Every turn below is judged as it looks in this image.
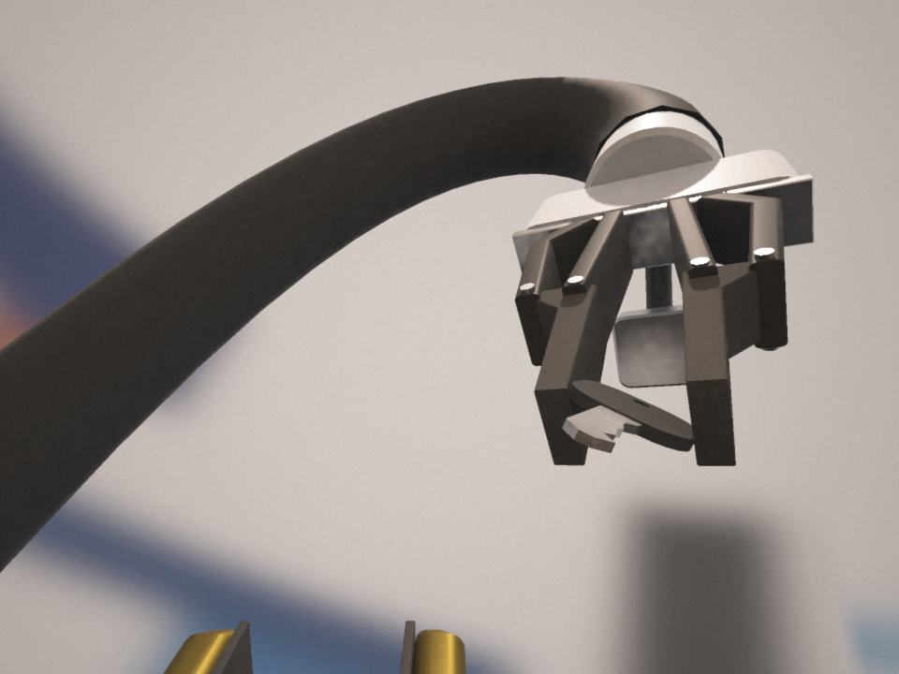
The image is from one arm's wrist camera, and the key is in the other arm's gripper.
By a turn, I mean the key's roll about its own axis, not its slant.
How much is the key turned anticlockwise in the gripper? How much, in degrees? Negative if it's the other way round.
-28
